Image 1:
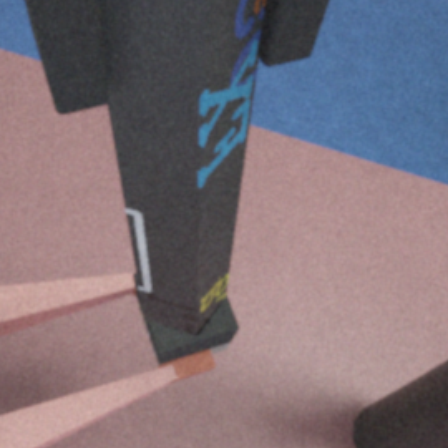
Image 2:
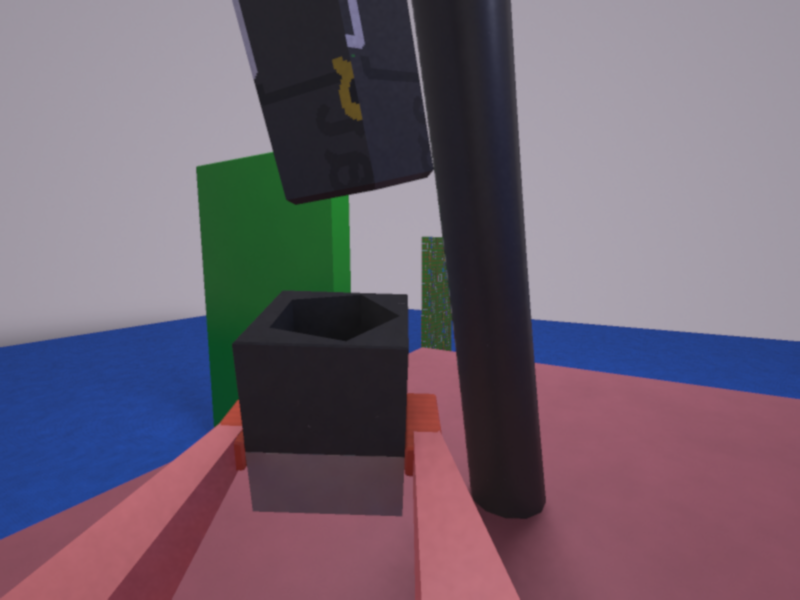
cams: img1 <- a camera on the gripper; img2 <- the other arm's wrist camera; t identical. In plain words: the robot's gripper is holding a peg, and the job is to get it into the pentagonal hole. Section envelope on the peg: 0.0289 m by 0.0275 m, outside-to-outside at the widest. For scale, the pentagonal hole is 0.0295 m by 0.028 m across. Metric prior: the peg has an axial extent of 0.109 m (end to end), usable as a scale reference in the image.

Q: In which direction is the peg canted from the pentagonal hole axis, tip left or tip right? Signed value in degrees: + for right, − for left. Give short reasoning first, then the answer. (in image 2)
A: Tip at x=359, y=191
30 mm back along its center line: x=322, y=19
If it were straight, that would be at x=358, y=14
The difference has a component of 36.0 px left
At about 5.75 px/mm, that's 36.0 / 5.75 = 6.3 mm
Its tail end leans asin(6.3 / 30) = 12° that way, so its tip points right
So: 12
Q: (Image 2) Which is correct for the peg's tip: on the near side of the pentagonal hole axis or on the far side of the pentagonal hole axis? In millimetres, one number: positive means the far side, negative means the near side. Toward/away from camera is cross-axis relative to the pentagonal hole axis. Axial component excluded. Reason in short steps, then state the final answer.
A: Image 2: tip at x=359, y=191, pentagonal hole at x=334, y=313
Image 1: tip at x=181, y=297, pentagonal hole at x=185, y=300
Let g be the gap along the axis, d the offset away from image 2's camera, and s the offset to the right in image 2
s ≈ 5.9 mm
In image 2 it looks 24.4 mm out along the axis: 0.93 g + 0.36 d - 0.01 s = 24.4
In image 1 it looks -1.5 mm across the axis (right is positive): 0.82 d + 0.58 s = -1.5
Solving: g = 28.6 mm, d = -6.0 mm
So: -6.0
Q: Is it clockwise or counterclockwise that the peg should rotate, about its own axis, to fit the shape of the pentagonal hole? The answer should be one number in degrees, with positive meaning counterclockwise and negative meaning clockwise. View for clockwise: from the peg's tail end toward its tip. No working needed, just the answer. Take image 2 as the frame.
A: 1
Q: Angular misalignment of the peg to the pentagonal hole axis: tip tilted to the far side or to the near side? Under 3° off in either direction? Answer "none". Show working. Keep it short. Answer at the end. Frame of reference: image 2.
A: If it were straight, the peg would be seen about 86° from end-on
It's seen about 88° from end-on
Its tail end leans 88 - 86 = 2° to the far side, so its tip points to the near side
So: none
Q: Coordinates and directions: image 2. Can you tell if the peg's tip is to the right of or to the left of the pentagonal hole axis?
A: right
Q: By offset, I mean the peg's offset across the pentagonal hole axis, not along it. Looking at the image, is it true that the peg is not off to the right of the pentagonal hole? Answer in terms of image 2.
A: No
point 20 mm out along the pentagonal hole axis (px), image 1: x=187, y=283
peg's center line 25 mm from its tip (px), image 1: x=180, y=255
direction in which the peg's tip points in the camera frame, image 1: [0.06, 0.44, 0.90]
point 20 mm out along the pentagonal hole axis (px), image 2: x=332, y=229
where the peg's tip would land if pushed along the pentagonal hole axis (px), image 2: x=360, y=323
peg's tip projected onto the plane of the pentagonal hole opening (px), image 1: x=178, y=319
